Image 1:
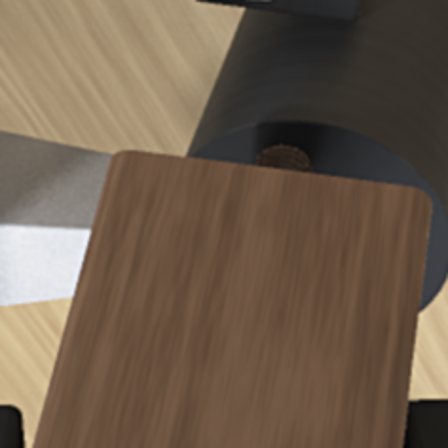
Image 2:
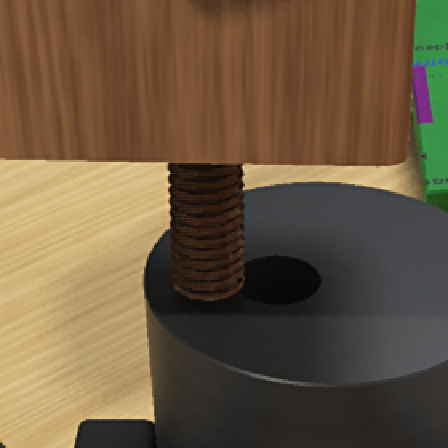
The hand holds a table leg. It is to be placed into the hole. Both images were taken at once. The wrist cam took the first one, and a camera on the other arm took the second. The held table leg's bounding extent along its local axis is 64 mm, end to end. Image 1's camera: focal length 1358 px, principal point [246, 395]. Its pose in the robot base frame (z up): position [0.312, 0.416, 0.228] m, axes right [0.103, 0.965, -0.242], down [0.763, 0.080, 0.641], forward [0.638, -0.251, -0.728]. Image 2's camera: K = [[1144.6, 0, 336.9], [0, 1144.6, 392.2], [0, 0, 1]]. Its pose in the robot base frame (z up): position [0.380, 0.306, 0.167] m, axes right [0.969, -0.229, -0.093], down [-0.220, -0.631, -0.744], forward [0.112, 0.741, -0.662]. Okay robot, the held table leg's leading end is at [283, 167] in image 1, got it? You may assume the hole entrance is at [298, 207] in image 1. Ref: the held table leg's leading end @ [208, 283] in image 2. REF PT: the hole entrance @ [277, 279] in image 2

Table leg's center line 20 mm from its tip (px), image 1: [256, 308]
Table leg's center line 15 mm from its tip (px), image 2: [204, 108]
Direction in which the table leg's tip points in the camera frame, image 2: [-0.04, 0.82, 0.57]
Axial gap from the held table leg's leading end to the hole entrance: 1 mm
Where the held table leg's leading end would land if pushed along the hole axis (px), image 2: [209, 291]
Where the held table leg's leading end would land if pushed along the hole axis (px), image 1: [285, 162]

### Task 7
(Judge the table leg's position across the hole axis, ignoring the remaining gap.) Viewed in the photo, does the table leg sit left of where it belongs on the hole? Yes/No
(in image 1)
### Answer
Yes

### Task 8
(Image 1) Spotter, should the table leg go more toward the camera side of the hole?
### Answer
No

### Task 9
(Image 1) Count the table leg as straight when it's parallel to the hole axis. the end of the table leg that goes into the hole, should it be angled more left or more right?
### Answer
right

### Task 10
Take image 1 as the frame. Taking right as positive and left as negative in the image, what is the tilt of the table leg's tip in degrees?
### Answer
-5°
